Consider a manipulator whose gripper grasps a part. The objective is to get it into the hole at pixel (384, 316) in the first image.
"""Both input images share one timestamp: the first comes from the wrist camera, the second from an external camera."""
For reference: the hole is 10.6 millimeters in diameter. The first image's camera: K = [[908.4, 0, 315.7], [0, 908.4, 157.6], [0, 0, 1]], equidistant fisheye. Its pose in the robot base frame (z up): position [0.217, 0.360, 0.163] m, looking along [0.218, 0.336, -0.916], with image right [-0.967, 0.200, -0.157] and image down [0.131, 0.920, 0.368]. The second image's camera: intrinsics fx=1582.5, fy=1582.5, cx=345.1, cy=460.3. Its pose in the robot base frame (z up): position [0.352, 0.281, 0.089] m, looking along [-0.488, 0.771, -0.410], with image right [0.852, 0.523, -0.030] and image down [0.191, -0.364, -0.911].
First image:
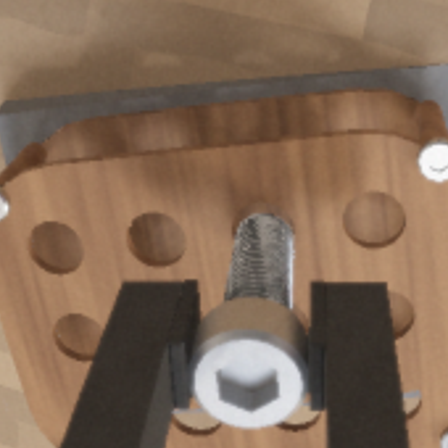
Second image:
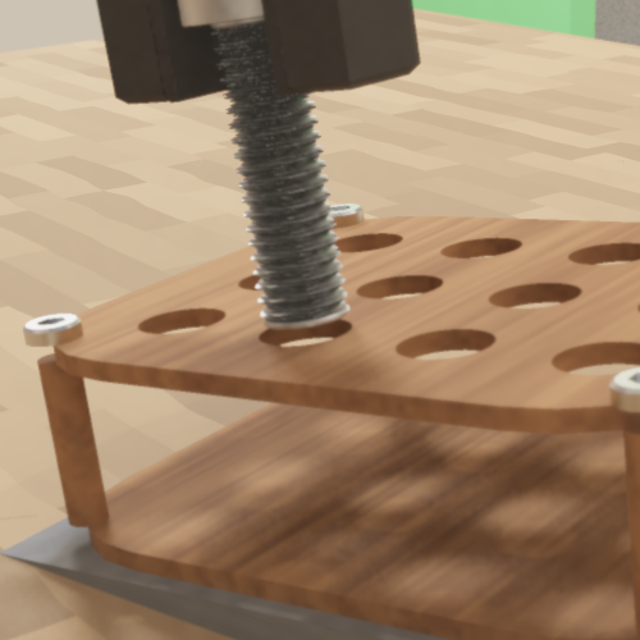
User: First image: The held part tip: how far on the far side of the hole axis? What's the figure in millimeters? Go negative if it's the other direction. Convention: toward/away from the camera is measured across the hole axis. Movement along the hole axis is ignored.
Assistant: -14.1
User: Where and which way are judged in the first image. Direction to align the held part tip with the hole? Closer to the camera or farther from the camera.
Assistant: Farther
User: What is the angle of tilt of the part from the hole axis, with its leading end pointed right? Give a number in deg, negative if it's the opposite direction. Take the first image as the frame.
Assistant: -3
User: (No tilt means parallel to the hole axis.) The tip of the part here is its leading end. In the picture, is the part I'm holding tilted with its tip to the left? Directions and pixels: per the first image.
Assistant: Yes
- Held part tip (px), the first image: (264, 238)
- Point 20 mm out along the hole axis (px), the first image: (386, 382)
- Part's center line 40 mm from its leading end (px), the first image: (248, 375)
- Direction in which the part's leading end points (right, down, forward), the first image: [0.00, -0.36, 0.93]
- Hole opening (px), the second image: (279, 279)
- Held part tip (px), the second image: (306, 318)
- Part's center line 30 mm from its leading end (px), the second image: (260, 45)
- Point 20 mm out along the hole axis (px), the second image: (257, 120)
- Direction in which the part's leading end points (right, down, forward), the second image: [0.15, 0.94, 0.31]
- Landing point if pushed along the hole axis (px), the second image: (307, 329)
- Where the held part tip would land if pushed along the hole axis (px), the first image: (265, 234)
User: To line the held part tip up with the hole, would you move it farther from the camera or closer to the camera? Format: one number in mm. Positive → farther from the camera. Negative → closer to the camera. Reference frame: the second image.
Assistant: +25.5
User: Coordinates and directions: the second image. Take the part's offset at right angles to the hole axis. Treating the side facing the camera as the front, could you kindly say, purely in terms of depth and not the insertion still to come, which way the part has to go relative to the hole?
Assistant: Toward the back
